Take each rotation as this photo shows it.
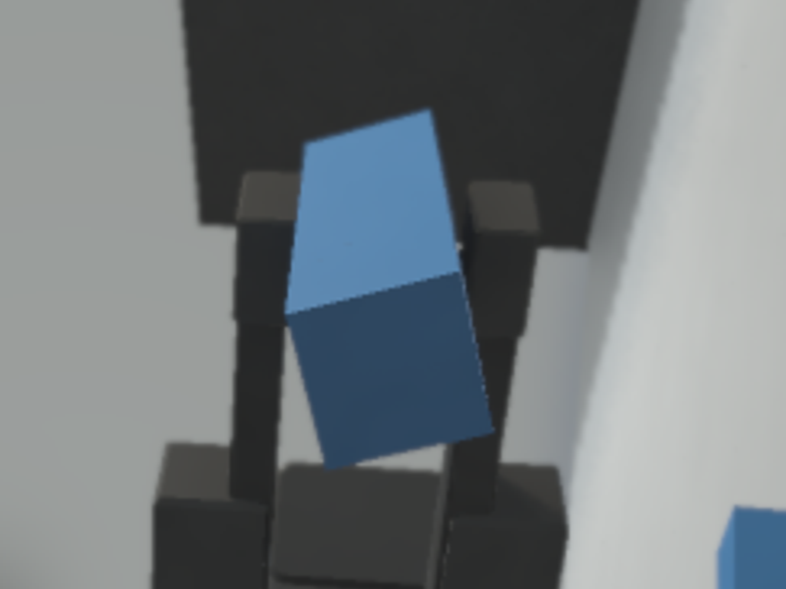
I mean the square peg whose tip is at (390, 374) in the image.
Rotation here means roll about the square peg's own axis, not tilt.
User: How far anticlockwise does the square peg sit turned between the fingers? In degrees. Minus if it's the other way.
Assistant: 18
